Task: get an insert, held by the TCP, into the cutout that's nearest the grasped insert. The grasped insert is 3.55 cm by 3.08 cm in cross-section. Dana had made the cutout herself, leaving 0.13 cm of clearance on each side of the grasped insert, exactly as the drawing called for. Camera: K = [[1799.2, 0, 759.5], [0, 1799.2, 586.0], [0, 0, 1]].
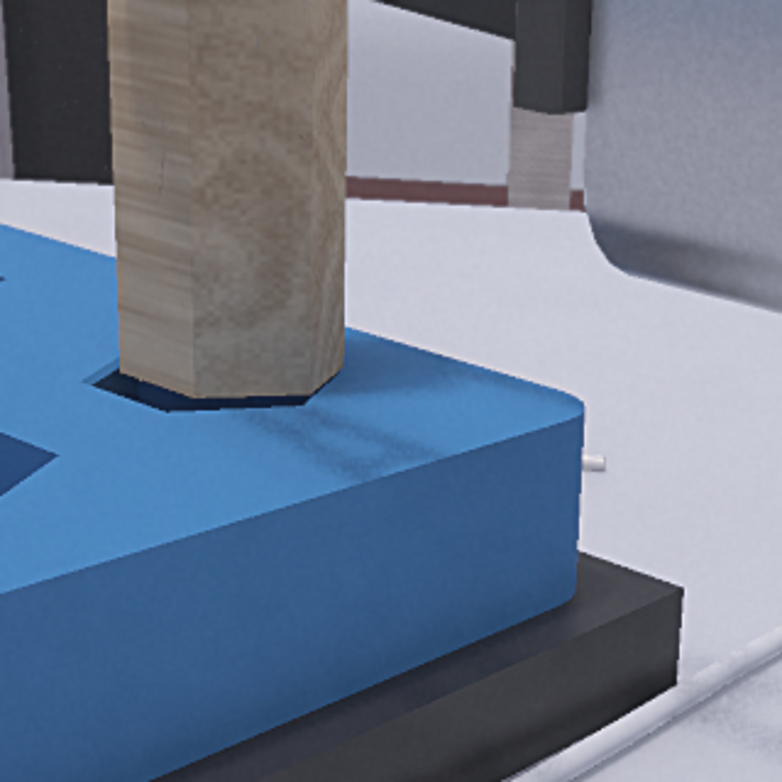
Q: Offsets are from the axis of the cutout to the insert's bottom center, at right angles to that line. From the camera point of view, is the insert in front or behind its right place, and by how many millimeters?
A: Behind, 2.7 mm
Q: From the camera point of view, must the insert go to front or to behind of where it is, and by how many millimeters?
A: To front, 2.7 mm
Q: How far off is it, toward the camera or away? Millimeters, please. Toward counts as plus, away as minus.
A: -2.7 mm
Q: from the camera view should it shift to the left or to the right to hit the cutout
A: to the left
